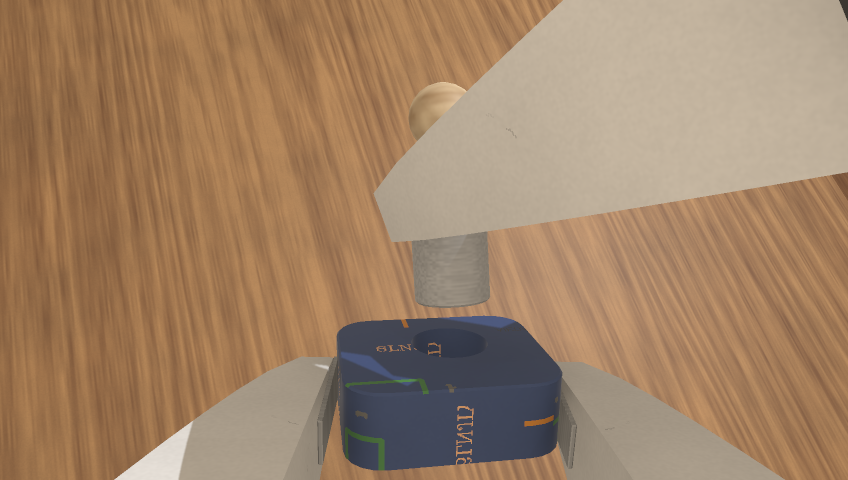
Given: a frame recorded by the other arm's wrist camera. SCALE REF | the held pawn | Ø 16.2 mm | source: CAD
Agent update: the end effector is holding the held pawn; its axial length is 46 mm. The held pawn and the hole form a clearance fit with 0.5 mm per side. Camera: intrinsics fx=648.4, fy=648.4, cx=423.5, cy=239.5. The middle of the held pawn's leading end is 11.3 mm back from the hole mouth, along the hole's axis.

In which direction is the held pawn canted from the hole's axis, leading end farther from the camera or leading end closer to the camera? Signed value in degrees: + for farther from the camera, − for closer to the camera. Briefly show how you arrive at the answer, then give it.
Leading end at [452, 300]
30 mm back along its center line: [445, 159]
If it were straight, that would be at [457, 160]
The difference has a component of 2.0 px farther from the camera
At about 0.55 px/mm, that's 2.0 / 0.55 = 3.6 mm
Its tail end leans asin(3.6 / 30) = 7° that way, so its leading end points closer to the camera
Answer: -7
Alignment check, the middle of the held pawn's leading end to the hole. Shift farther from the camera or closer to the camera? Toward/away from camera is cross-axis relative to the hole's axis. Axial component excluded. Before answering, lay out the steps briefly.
Leading end at [452, 300], hole at [449, 342]
Gap along the axis ≈ 11.3 mm
Pushed straight in, it lands at [451, 349]
Its miss has a component of 7.0 px closer to the camera
Scale that way ≈ 1.76 px/mm
Offset = 7.0 / 1.76 = 4.0 mm
Answer: Farther
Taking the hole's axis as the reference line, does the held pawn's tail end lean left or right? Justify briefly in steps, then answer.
Leading end at [452, 300]
30 mm back along its center line: [445, 159]
If it were straight, that would be at [457, 160]
The difference has a component of 11.8 px left
At about 4.83 px/mm, that's 11.8 / 4.83 = 2.4 mm
Its tail end leans asin(2.4 / 30) = 5° that way, so its leading end points right
Answer: Left
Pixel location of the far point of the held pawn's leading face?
[453, 293]
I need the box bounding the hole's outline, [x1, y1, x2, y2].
[411, 328, 487, 357]
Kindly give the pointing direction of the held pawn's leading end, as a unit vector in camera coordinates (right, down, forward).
[0.06, 0.99, 0.11]
